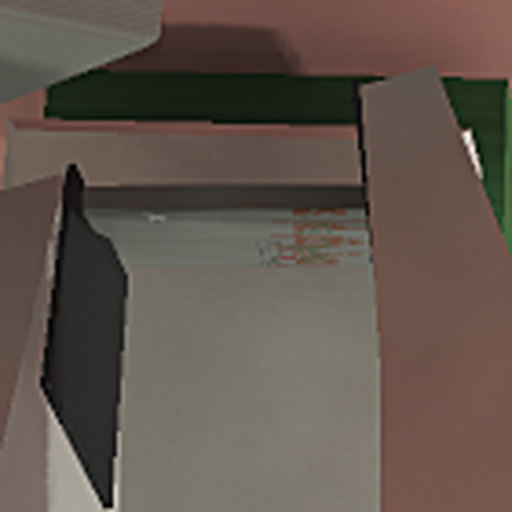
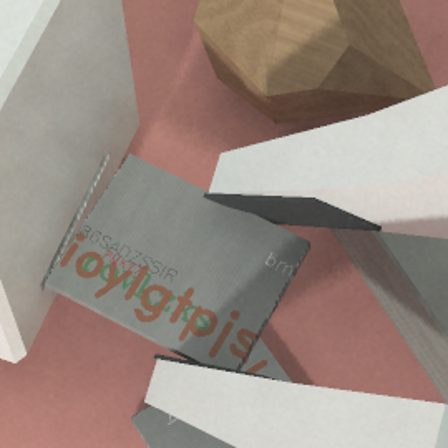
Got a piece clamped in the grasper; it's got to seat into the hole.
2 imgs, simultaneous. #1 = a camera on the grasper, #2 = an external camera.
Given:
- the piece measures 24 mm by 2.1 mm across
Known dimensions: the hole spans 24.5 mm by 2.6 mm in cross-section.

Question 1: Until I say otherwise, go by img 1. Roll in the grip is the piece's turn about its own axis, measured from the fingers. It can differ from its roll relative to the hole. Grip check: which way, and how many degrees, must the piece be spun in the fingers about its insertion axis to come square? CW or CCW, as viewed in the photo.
CCW 14°
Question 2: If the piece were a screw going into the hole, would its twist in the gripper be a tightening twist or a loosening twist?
It would be a tightening twist of 14 degrees.
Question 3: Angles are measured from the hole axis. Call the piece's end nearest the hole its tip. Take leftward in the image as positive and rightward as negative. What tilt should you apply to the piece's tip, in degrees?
-8°
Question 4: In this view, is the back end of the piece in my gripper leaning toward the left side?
No
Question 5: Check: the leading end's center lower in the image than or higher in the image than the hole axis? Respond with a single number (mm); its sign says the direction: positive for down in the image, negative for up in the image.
4.1
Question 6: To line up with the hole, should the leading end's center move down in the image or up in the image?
up
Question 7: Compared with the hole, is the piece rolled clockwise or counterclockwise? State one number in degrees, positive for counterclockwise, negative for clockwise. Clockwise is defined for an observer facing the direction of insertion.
3
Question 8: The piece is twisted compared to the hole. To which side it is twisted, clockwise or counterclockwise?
Counterclockwise
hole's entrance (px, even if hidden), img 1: [244, 219]
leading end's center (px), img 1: [246, 256]
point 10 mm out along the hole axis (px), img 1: [225, 201]
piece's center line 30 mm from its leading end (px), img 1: [236, 202]
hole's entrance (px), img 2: [75, 219]
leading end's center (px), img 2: [88, 218]
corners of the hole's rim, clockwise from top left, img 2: [106, 150], [108, 158], [42, 291], [40, 284]
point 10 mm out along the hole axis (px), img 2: [135, 239]
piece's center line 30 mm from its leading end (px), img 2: [261, 305]
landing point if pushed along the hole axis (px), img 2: [70, 212]
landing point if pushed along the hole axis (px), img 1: [251, 261]
